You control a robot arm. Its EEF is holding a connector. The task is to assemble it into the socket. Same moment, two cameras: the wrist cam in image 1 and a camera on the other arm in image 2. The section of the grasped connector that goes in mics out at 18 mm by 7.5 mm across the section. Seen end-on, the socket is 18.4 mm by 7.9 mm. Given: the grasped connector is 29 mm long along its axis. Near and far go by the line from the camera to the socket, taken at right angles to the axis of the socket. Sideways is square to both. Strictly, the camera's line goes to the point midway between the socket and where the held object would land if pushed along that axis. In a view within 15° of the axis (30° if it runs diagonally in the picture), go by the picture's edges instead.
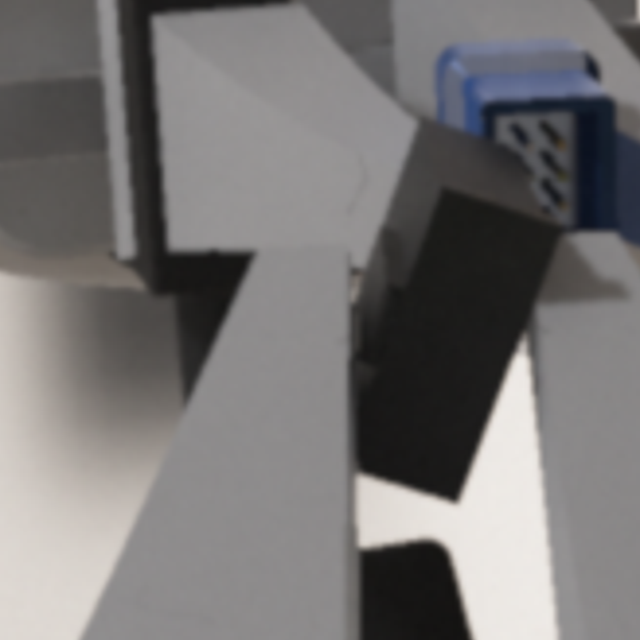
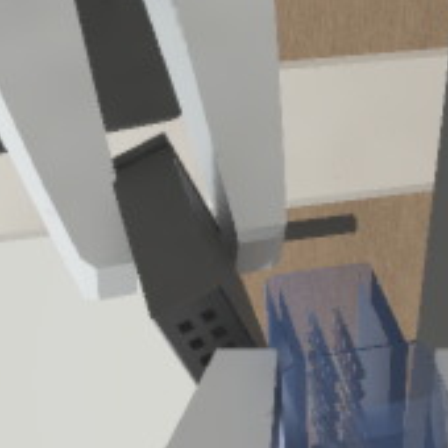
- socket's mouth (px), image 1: [551, 228]
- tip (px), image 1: [427, 236]
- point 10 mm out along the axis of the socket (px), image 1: [572, 259]
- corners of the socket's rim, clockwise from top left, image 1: [497, 116], [599, 111], [602, 336], [504, 342]
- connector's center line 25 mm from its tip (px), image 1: [446, 328]
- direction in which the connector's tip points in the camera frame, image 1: [-0.03, -0.23, 0.97]
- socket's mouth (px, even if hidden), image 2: [319, 352]
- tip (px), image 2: [223, 362]
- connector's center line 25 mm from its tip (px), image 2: [178, 230]
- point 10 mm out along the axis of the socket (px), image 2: [298, 295]
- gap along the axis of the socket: 0.8 mm
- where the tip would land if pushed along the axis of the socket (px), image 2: [225, 367]
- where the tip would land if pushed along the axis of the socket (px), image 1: [426, 234]
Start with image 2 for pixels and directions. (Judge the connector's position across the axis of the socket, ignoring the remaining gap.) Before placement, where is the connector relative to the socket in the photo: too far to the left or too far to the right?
It's too far to the left.
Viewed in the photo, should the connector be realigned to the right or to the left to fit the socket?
Right
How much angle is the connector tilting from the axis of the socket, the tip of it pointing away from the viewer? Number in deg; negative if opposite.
0
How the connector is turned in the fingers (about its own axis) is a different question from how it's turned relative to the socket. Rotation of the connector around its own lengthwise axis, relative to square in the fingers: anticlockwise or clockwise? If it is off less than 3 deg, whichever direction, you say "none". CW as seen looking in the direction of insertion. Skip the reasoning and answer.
clockwise
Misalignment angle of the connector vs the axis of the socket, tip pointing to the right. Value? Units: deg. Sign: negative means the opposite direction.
2
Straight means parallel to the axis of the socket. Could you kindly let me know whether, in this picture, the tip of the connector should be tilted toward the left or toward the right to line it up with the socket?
The tip should be tilted toward the left.
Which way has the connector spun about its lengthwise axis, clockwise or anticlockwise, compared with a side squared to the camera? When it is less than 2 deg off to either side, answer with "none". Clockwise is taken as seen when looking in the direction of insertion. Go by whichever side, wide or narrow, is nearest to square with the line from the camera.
clockwise
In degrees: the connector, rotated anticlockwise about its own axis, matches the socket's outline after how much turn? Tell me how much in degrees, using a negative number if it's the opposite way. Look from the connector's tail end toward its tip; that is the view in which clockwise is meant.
21
